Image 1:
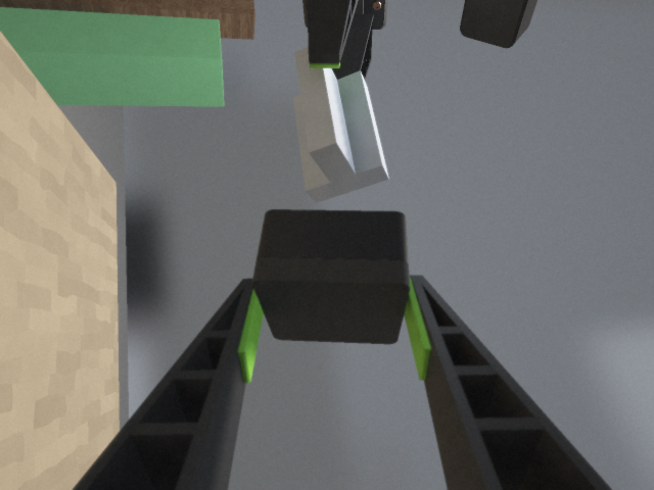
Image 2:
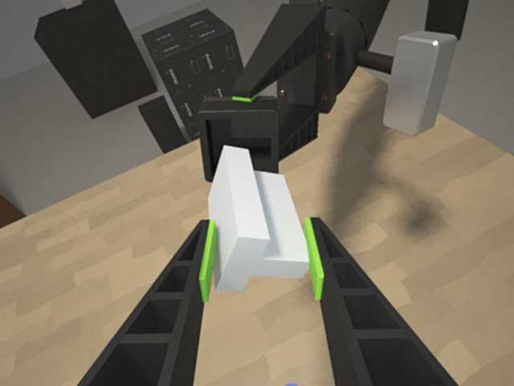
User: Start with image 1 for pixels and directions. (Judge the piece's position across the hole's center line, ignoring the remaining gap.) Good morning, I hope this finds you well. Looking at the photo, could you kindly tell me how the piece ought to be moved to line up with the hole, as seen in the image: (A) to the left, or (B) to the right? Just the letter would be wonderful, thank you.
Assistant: B
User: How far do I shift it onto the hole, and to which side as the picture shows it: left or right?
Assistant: 0.9 mm to the right
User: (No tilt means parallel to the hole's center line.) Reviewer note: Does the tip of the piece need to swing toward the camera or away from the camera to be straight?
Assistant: The tip needs to swing 9° toward the camera.
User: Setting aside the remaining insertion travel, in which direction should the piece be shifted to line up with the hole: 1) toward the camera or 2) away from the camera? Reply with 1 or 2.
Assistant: 2
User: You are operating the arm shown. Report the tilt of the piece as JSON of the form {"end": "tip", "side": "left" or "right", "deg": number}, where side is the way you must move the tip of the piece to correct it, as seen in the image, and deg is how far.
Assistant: {"end": "tip", "side": "left", "deg": 11}
